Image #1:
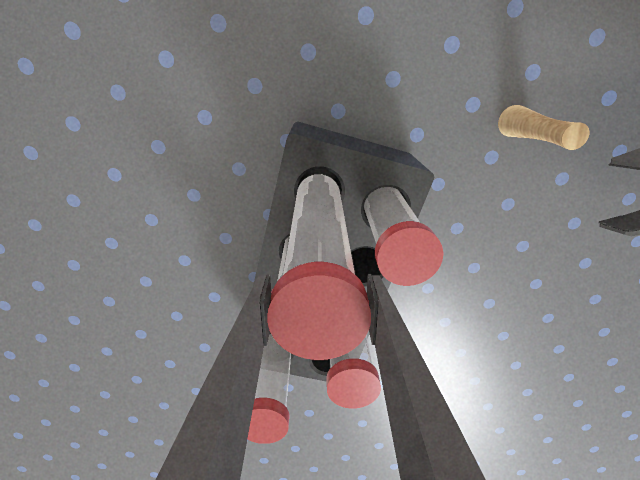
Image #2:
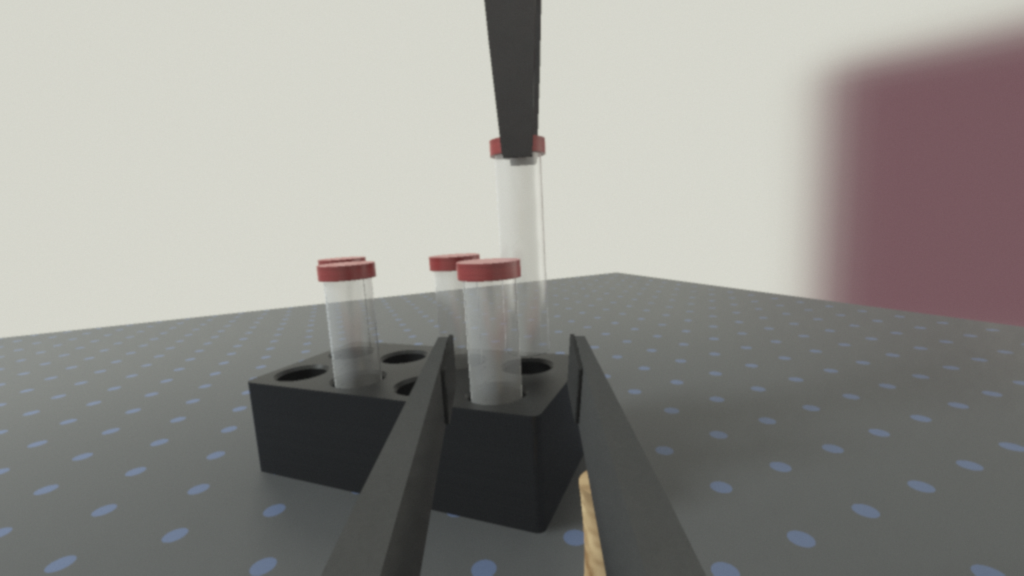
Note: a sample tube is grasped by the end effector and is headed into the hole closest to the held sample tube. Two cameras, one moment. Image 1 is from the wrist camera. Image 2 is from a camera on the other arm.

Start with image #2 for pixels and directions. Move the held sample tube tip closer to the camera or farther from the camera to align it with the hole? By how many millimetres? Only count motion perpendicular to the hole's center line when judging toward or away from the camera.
closer, 0.6 mm
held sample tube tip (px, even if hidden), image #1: (318,195)
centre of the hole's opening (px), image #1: (319,191)
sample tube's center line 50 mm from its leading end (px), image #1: (318,226)
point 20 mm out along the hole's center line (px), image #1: (319,202)
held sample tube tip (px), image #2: (527,351)
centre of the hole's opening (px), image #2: (527,365)
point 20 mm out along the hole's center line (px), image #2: (525,333)
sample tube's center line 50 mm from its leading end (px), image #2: (523,268)
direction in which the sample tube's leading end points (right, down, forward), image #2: [0.05, 0.99, 0.15]
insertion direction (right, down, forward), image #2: [0.05, 0.99, 0.15]
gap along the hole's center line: 9.0 mm
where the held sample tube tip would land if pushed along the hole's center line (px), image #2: (528,365)
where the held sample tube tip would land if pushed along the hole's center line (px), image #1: (318,190)
